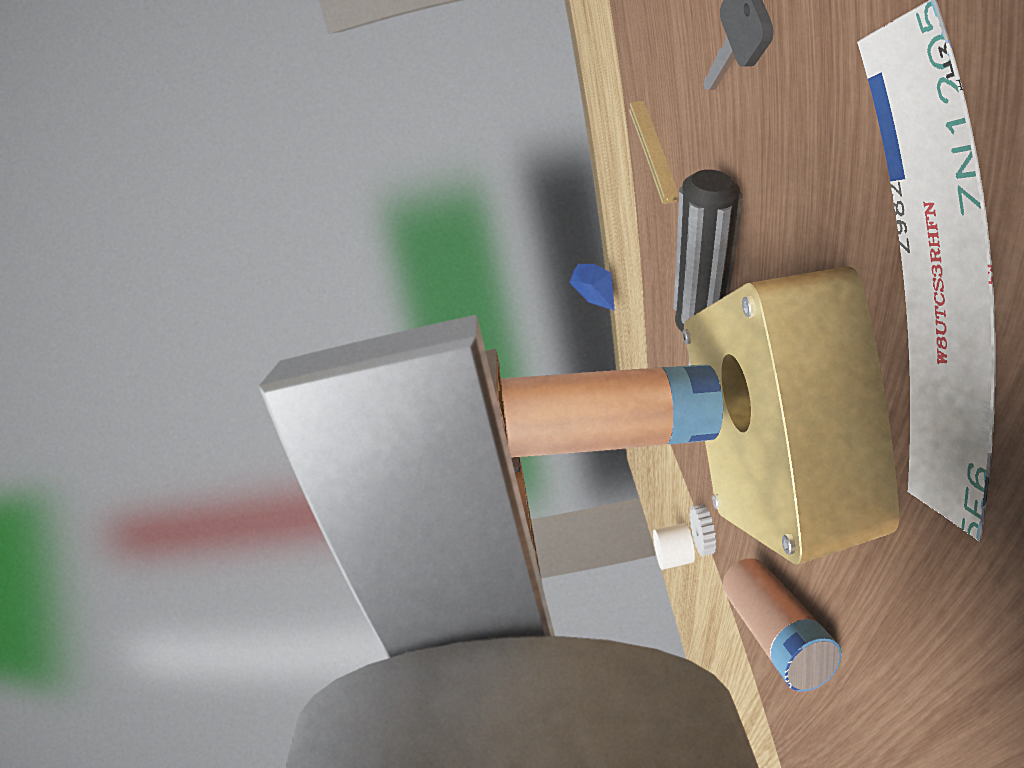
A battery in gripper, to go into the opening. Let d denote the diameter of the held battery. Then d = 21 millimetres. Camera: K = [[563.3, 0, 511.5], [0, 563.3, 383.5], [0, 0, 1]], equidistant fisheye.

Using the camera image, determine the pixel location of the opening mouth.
[735, 393]
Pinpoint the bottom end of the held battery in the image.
[710, 402]
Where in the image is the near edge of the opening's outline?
[748, 390]
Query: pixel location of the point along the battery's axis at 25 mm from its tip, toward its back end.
[622, 409]
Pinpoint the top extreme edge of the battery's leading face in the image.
[706, 364]
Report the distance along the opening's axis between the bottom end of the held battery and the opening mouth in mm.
7 mm
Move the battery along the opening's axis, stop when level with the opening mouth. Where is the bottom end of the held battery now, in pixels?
[732, 397]
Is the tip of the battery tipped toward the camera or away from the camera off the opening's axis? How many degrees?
4° away
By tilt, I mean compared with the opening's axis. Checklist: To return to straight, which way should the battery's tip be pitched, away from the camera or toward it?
The tip should be pitched 4° toward the camera.
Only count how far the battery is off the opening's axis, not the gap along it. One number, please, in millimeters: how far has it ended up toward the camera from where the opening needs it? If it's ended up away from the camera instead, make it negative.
-4 mm
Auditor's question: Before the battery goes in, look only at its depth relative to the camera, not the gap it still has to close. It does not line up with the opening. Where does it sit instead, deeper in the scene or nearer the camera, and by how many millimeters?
Deeper in the scene, 4 mm
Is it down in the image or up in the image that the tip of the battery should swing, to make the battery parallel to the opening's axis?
Up
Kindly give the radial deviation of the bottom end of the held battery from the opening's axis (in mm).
4
